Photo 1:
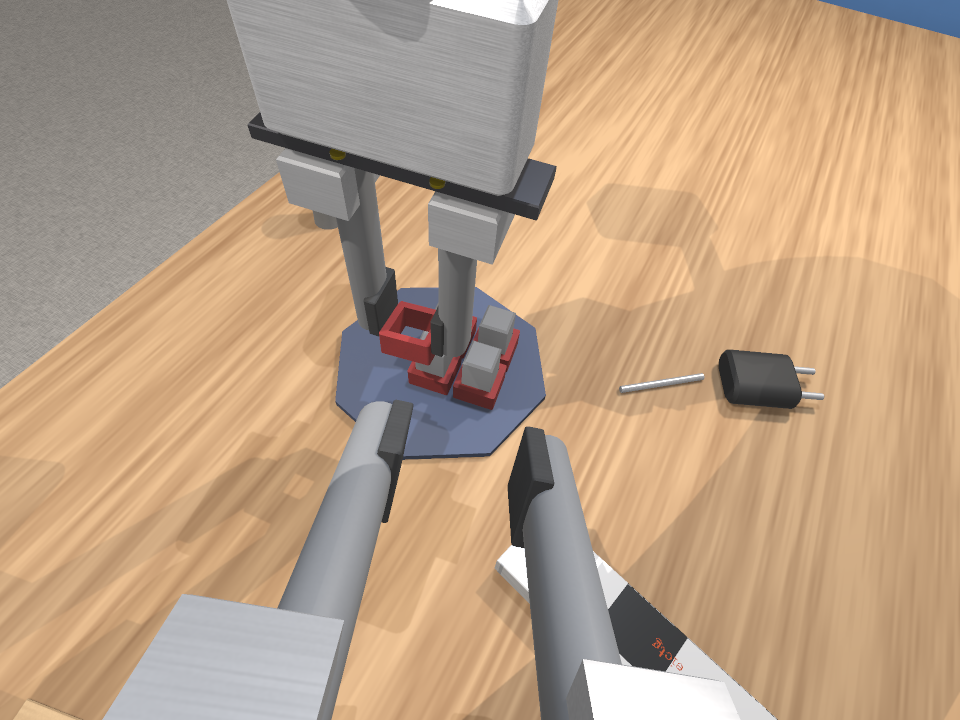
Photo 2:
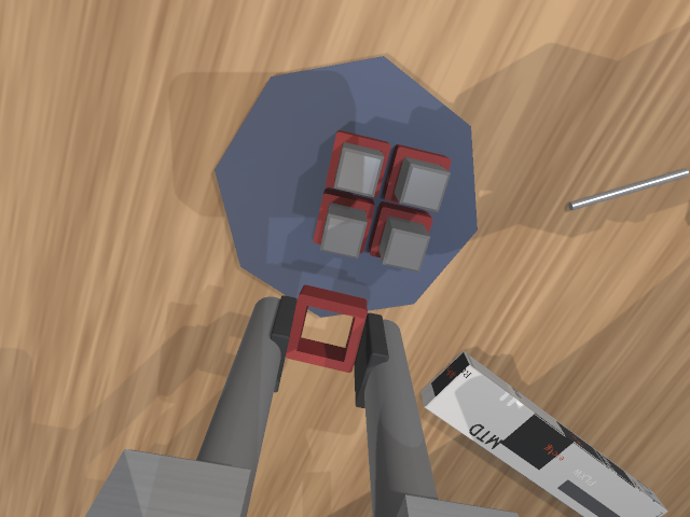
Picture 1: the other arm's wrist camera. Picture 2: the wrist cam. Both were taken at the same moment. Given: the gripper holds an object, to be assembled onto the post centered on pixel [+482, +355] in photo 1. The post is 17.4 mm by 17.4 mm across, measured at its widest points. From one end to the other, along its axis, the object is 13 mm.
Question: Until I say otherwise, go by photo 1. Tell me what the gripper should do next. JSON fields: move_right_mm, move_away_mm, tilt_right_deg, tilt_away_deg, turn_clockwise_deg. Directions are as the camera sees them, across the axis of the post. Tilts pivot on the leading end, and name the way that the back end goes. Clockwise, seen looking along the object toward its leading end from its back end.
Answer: {"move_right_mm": 35.4, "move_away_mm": 14.5, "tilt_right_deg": 1, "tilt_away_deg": -8, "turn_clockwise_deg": 0}
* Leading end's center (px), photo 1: (415, 341)
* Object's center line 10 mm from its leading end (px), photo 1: (414, 327)
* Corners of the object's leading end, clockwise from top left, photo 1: (402, 319), (448, 331), (429, 366), (380, 352)
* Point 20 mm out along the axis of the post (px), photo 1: (484, 333)
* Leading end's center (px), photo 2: (328, 321)
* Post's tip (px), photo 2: (406, 251)
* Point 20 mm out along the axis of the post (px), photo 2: (412, 268)
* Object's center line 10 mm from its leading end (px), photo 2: (326, 331)
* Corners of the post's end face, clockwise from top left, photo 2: (394, 232), (427, 239), (417, 270), (385, 263)
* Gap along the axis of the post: 0.031 m
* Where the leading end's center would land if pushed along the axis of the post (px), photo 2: (331, 289)
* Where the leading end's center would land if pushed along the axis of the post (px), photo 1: (417, 375)
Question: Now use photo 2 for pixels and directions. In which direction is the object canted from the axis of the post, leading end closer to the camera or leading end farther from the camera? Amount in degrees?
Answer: Farther, 8.3°
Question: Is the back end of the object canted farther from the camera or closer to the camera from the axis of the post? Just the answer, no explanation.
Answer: Closer
